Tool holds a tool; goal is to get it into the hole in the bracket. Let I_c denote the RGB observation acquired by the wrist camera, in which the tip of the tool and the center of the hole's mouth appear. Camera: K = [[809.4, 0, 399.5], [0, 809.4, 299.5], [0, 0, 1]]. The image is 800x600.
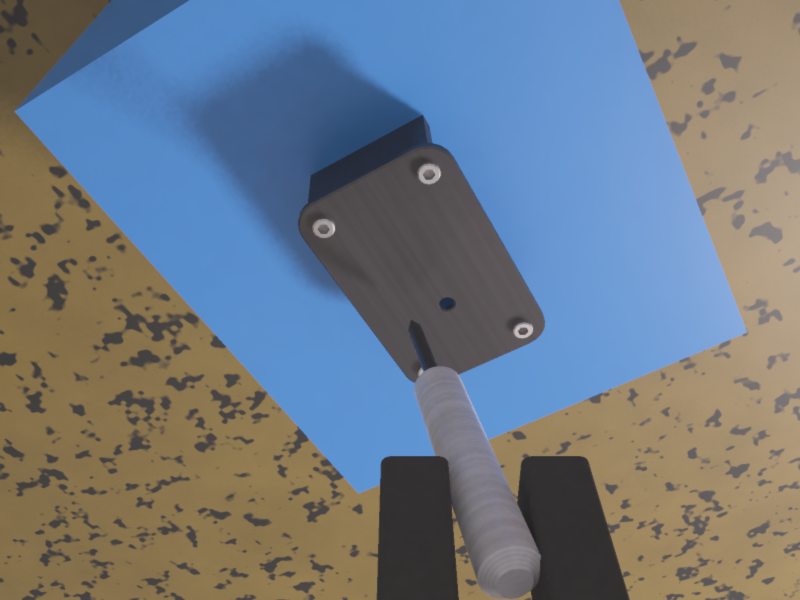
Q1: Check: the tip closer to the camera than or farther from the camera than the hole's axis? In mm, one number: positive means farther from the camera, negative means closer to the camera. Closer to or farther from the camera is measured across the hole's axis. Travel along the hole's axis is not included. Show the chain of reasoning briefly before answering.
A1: Tip at (411, 320), hole at (446, 304)
Gap along the axis ≈ 6.1 mm
Pushed straight in, it lands at (410, 303)
Its miss has a component of 5.0 px closer to the camera
Scale that way ≈ 3.66 px/mm
Offset = 5.0 / 3.66 = 1.4 mm
=> -1.4

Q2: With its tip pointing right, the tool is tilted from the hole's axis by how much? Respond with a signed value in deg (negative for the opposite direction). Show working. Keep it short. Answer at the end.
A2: Tip at (411, 320)
50 mm back along its center line: (464, 455)
If it were straight, that would be at (427, 504)
The difference has a component of 42.4 px right
At about 6.21 px/mm, that's 42.4 / 6.21 = 6.8 mm
Its tail end leans asin(6.8 / 50) = 8° that way, so its tip points left
=> -8

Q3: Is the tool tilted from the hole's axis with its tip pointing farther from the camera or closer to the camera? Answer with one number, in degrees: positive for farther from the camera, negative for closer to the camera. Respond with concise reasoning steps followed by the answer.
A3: If it were straight, the tool would be seen about 37° from end-on
It's seen about 27° from end-on
Its tail end leans 37 - 27 = 10° closer to the camera, so its tip points farther from the camera
=> 10

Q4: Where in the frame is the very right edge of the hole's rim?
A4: (454, 303)

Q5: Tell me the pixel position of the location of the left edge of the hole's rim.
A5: (439, 305)

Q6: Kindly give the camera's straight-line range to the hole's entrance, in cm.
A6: 17.9 cm

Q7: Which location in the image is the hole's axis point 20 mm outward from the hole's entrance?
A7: (455, 363)

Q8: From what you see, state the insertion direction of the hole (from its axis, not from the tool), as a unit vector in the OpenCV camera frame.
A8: [-0.04, -0.58, 0.81]

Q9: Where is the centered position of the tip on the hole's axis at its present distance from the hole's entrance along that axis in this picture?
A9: (449, 321)

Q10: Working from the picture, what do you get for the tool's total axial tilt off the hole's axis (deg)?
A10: 13°
